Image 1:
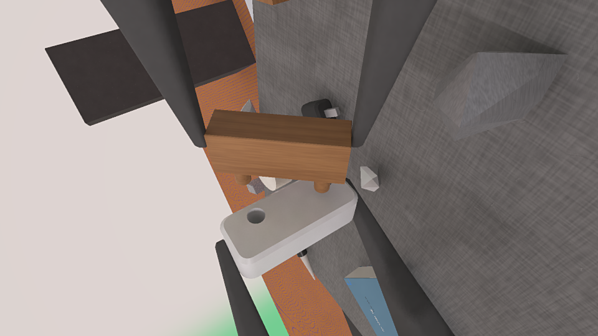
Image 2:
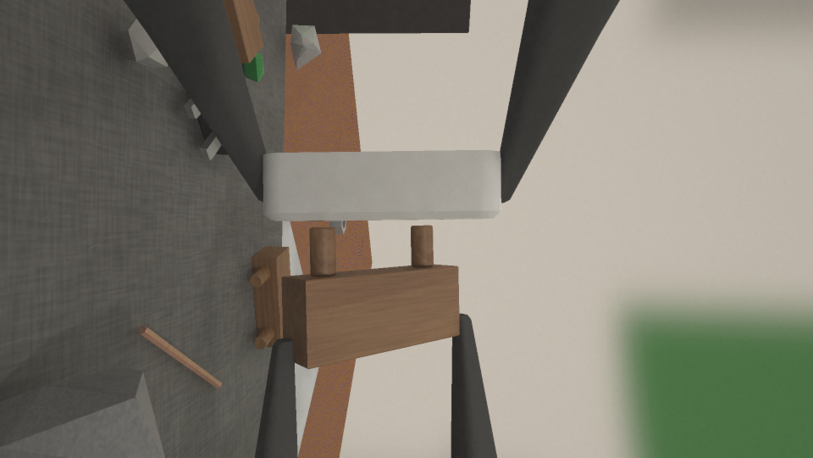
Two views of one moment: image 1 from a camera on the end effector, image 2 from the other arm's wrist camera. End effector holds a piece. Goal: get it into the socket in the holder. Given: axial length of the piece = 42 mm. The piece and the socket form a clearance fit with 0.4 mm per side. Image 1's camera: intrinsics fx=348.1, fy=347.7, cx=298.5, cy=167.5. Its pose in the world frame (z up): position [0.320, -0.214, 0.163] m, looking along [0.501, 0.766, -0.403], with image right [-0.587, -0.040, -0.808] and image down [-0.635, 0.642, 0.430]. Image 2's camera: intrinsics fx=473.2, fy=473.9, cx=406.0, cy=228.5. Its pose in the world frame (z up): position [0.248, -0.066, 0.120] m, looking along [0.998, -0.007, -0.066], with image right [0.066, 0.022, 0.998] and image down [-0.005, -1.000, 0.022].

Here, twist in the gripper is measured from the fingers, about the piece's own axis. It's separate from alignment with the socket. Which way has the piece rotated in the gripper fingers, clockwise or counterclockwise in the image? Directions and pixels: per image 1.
Clockwise
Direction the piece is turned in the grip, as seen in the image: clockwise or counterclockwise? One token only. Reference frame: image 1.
clockwise
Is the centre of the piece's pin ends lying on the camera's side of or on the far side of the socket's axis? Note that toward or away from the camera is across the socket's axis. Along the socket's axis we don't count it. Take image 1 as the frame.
far side
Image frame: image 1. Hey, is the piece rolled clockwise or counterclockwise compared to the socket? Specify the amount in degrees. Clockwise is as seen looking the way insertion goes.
clockwise, 39°
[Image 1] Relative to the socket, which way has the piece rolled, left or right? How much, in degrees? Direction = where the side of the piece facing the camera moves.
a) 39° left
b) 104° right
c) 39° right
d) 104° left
a
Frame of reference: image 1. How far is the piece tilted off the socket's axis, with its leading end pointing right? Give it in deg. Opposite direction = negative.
0
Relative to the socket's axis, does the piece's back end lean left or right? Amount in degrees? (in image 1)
0°
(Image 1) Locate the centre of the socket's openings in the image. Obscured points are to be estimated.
(291, 197)
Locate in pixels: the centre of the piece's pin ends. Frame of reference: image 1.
(282, 183)
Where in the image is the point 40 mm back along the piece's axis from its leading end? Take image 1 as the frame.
(279, 130)
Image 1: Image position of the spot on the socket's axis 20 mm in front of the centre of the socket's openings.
(291, 173)
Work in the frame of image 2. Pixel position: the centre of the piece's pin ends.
(376, 226)
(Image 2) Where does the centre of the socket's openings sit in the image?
(373, 220)
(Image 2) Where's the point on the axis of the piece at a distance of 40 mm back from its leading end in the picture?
(378, 340)
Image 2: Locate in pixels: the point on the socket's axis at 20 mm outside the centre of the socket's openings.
(374, 280)
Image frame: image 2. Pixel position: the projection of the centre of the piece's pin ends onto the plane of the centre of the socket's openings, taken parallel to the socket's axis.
(376, 220)
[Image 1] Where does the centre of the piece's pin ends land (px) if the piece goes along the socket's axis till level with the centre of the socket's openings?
(282, 185)
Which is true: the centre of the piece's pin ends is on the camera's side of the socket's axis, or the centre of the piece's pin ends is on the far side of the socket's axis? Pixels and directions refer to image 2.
far side
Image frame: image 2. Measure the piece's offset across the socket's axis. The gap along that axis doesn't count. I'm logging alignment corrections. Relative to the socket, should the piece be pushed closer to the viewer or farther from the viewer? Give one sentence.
It should be pushed closer to the viewer.
